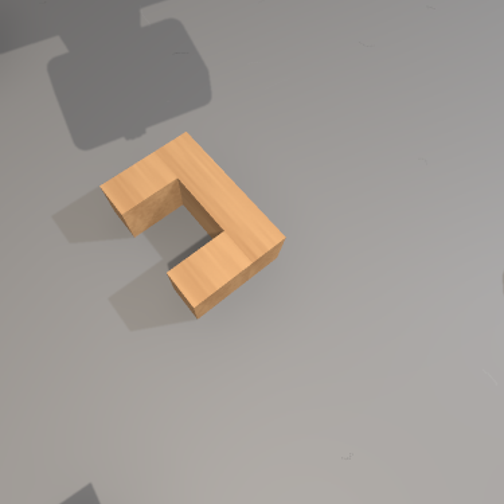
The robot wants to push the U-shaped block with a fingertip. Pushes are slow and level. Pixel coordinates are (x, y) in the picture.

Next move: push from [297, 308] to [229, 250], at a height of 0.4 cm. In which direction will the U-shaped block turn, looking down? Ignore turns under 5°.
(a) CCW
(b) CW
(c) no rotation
c
